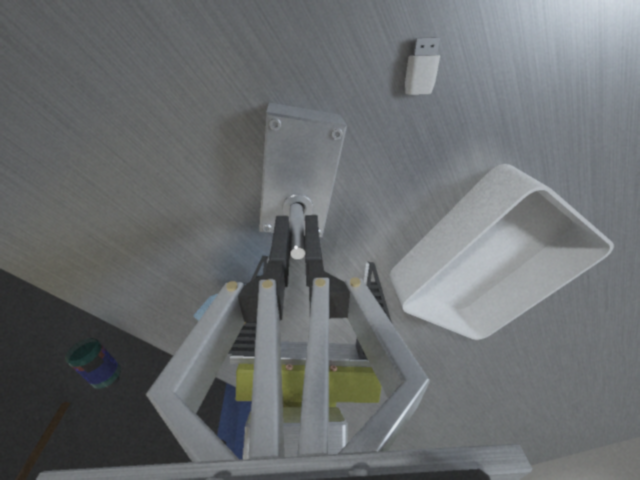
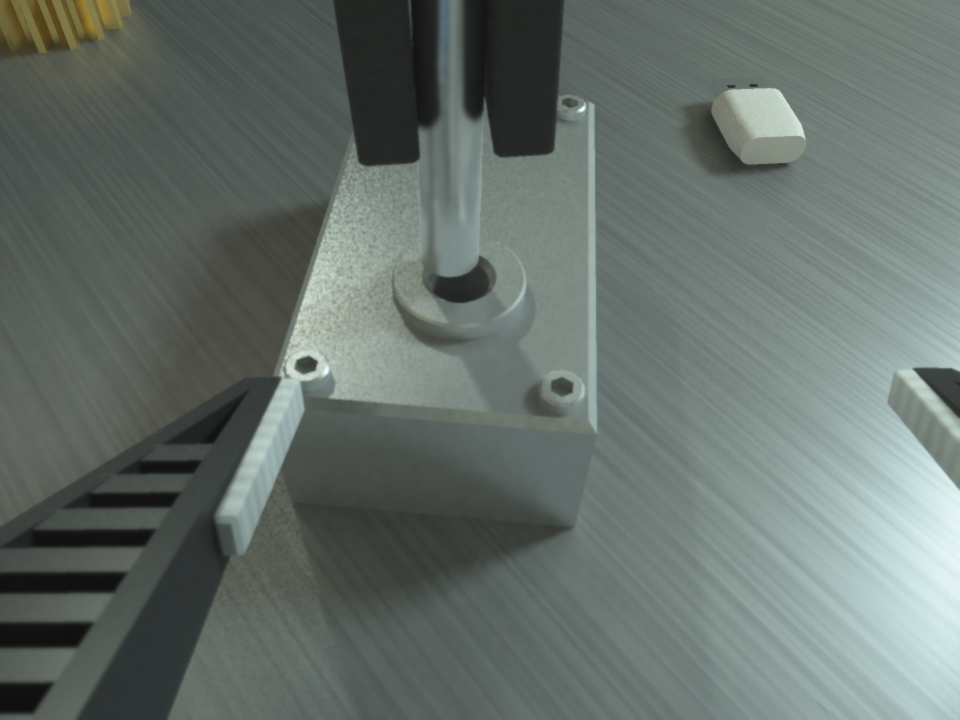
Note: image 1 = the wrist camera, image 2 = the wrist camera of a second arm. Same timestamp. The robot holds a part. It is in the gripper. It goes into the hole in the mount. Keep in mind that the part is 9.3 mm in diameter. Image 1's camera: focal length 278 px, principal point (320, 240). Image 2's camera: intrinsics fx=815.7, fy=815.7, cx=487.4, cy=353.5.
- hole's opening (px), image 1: (297, 208)
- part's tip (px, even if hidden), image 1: (295, 208)
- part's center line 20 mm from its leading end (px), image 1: (296, 224)
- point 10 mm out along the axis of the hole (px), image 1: (298, 216)
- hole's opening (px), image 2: (459, 276)
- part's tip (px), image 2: (449, 259)
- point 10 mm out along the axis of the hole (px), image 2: (459, 228)
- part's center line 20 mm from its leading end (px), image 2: (449, 155)
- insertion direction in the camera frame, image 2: [-0.03, 0.65, 0.76]
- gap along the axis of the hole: 2.3 mm
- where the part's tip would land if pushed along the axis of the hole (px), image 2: (449, 270)
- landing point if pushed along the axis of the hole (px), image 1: (295, 207)
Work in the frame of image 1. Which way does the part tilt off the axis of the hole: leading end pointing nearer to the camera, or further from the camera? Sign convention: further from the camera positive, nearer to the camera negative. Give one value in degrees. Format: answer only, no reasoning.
0
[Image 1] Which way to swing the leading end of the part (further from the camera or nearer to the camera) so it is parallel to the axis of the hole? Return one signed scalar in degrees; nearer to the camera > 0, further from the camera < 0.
0
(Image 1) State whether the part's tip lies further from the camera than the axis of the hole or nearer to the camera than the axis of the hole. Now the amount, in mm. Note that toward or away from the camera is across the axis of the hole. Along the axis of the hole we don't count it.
1.4 mm nearer
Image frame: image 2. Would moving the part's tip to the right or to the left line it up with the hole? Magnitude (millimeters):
1.5 mm right
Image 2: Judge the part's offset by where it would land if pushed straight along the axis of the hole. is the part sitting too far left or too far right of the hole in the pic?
too far left
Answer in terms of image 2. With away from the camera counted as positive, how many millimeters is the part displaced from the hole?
1.3 mm
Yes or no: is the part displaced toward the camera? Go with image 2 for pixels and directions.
No
